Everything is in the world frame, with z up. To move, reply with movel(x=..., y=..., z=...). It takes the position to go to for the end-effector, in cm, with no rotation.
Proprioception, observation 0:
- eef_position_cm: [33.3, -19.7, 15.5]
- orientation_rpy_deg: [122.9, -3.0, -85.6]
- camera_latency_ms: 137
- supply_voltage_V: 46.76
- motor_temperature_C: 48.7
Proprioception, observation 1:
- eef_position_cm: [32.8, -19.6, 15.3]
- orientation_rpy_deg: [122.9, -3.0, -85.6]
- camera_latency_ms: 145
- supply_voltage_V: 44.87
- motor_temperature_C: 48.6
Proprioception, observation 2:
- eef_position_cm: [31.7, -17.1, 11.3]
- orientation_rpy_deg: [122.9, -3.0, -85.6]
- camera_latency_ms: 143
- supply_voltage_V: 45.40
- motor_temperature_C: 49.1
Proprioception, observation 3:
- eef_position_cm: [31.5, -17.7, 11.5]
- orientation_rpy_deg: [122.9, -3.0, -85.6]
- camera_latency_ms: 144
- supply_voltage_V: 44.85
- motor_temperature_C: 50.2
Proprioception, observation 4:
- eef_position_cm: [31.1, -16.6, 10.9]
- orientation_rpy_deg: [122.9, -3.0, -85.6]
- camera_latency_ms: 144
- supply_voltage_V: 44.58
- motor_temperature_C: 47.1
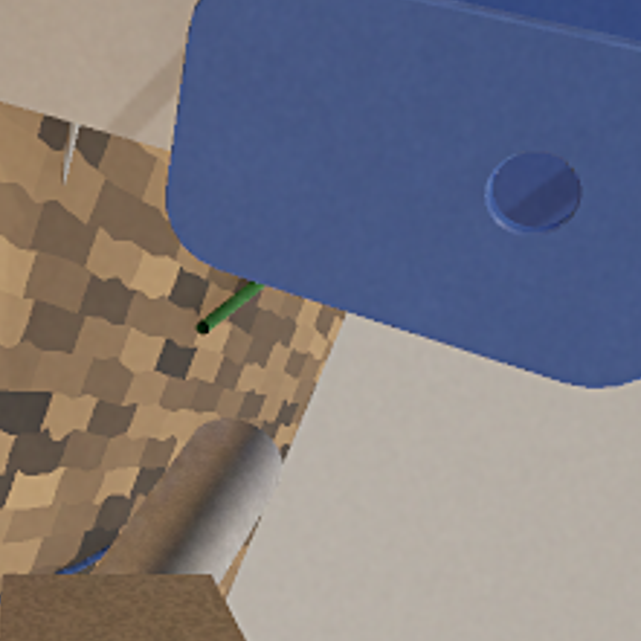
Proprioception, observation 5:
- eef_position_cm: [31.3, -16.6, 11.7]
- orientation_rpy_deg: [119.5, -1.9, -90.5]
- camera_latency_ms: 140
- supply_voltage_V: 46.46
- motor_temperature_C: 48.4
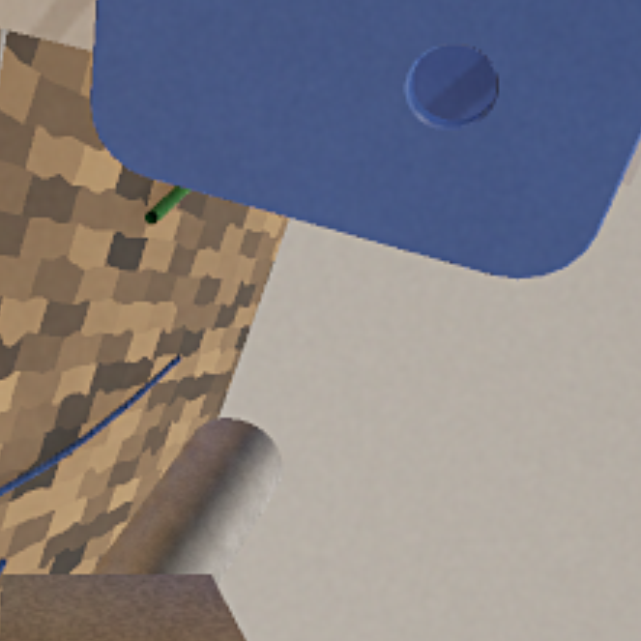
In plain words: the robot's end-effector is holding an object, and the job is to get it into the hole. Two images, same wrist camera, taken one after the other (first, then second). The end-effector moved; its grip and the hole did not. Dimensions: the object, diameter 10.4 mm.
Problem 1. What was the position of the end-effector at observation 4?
[31.1, -16.6, 10.9]
